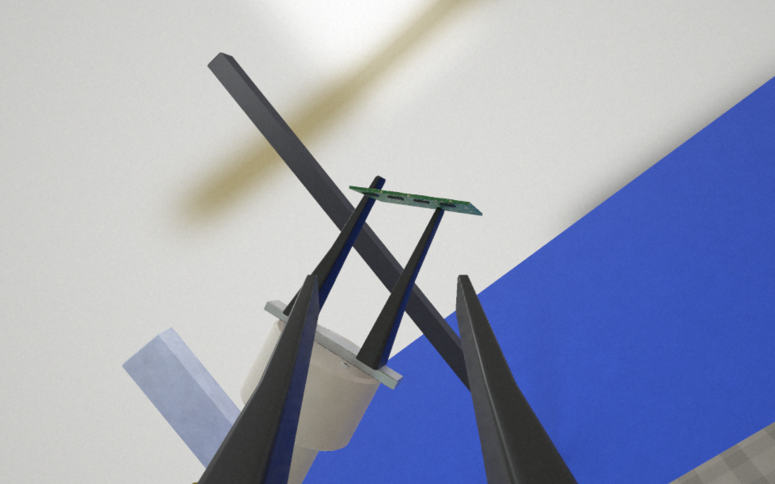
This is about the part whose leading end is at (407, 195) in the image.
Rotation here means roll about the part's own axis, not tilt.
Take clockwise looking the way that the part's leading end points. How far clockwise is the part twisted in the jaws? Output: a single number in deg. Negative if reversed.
19
